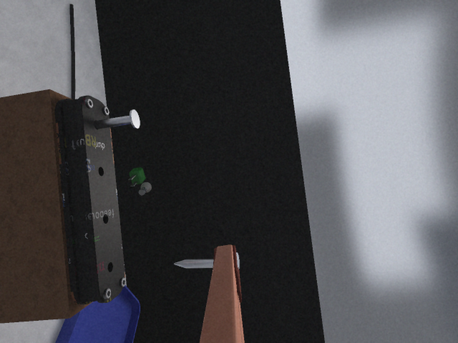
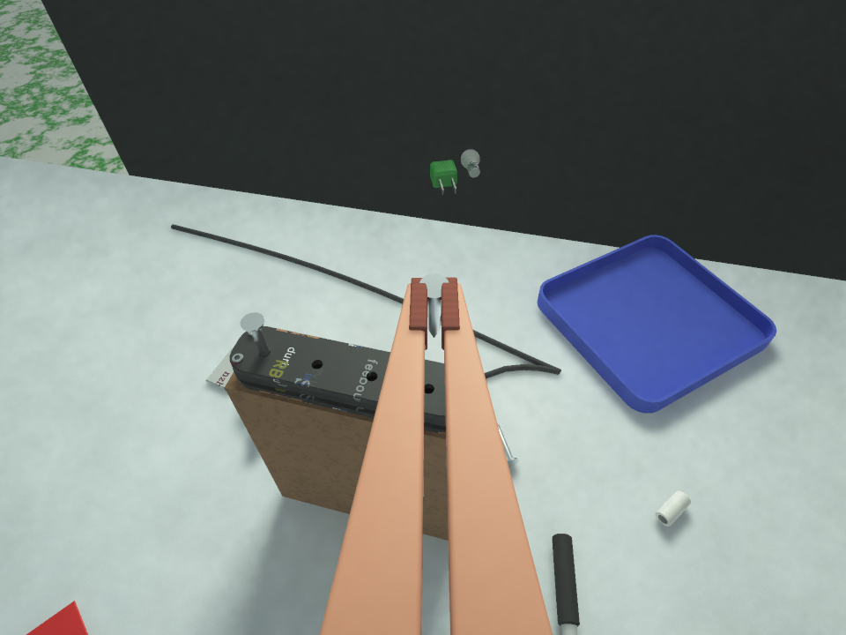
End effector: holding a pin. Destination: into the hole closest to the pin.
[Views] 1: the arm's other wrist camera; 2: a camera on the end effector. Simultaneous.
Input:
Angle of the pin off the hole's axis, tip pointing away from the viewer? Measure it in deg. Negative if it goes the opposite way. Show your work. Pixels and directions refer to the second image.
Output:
If it were straight, the pin would be seen about 38° from end-on
It's seen about 30° from end-on
Its back end leans 38 - 30 = 8° toward the viewer, so its tip points away from the viewer
Answer: 8
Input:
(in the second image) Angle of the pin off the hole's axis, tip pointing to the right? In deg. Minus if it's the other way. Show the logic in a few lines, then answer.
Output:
Tip at (433, 336)
30 mm back along its center line: (434, 292)
If it were straight, that would be at (434, 282)
The difference has a component of 0.1 px to the right
At about 2.94 px/mm, that's 0.1 / 2.94 = 0.0 mm
Its back end leans asin(0.0 / 30) = 0° that way
Answer: 0
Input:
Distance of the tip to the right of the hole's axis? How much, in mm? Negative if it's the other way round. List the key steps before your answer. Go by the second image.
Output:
Tip at (433, 336), hole at (428, 388)
Gap along the axis ≈ 34.3 mm
Pushed straight in, it lands at (433, 385)
Its miss has a component of 5.3 px to the right
Scale that way ≈ 2.32 px/mm
Offset = 5.3 / 2.32 = 2.3 mm
Answer: 2.3
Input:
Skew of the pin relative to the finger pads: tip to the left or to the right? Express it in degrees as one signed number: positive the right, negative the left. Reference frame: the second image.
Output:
0
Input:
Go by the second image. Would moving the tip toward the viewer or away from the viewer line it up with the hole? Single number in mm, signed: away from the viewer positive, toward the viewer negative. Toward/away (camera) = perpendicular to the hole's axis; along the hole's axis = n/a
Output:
-1.4
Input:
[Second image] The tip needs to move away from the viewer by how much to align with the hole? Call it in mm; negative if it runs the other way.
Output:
-1.4
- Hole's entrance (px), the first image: (110, 267)
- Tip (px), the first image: (174, 263)
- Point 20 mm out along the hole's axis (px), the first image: (146, 263)
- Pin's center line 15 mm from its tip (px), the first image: (201, 263)
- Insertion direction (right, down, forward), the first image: [-0.99, 0.12, 0.11]
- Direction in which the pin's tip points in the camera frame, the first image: [-0.97, 0.09, 0.24]
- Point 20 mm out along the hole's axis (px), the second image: (428, 361)
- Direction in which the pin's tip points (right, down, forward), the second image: [0.01, 0.54, 0.84]
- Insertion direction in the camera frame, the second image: [0.01, 0.65, 0.76]
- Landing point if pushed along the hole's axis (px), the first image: (112, 269)
